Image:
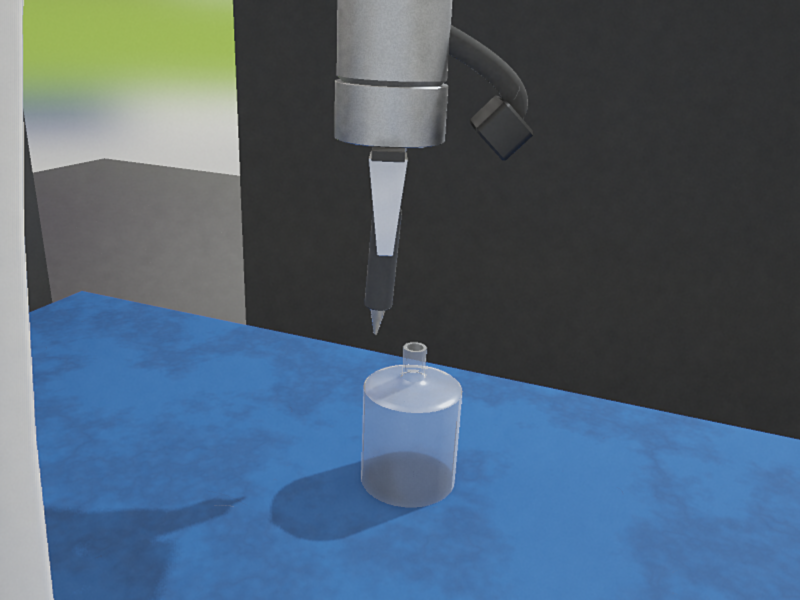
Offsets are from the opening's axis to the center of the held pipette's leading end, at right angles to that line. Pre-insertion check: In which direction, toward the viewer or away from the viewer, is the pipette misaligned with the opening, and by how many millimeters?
Away from the viewer, 17.6 mm
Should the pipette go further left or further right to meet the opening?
right
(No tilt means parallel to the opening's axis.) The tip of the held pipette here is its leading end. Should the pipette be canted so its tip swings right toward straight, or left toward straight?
Right
